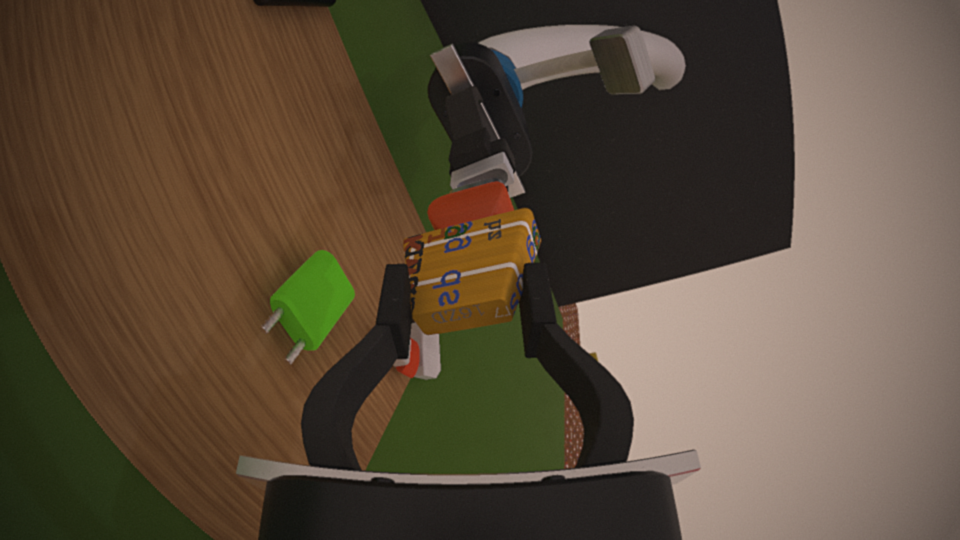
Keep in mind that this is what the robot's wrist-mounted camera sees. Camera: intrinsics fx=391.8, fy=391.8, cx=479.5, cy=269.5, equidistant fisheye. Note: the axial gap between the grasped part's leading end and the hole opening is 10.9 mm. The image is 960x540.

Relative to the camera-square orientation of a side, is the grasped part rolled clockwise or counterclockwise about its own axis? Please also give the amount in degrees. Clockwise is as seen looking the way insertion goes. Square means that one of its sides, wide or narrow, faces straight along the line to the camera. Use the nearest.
counterclockwise, 25°

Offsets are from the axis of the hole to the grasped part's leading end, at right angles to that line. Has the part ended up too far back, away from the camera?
No

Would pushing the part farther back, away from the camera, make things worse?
No

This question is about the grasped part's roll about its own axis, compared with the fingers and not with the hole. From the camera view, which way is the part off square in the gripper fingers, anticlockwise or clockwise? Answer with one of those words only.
anticlockwise

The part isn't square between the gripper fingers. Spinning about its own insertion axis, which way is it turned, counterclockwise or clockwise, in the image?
counterclockwise

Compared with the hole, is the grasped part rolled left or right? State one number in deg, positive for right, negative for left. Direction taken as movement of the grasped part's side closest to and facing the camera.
6

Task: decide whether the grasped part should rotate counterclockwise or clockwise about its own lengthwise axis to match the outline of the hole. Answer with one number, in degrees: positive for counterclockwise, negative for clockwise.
6

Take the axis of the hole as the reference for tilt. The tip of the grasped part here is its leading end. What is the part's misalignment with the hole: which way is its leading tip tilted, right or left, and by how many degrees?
Right, 3 degrees

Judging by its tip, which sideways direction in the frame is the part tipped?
Right

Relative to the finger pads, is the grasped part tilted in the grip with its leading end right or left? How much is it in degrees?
right, 5°

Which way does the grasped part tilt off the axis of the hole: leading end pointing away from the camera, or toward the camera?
away

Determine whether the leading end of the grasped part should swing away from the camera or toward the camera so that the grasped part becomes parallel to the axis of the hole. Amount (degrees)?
toward, 2°
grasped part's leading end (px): (477, 185)
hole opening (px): (482, 183)
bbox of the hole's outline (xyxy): [456, 168, 508, 197]
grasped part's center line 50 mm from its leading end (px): (468, 256)
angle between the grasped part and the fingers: 6°
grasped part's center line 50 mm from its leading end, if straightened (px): (475, 259)
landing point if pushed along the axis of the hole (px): (477, 173)
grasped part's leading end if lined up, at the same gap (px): (482, 195)
